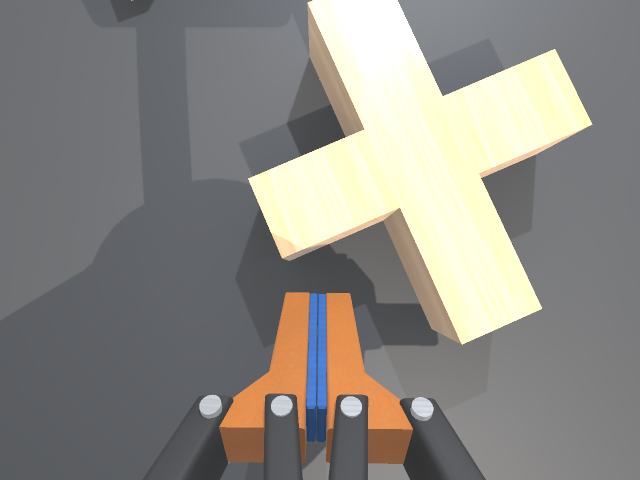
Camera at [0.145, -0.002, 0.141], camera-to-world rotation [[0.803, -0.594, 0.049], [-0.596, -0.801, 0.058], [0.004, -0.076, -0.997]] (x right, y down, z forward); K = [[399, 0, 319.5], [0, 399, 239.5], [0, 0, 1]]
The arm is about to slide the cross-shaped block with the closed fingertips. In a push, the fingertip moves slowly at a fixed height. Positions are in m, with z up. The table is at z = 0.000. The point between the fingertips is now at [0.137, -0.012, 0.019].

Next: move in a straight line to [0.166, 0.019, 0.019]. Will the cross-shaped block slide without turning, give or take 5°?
No.

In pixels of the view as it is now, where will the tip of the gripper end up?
[333, 175]

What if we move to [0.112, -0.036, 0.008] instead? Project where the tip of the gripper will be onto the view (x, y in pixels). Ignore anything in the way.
[300, 416]

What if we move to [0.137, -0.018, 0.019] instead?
[329, 326]
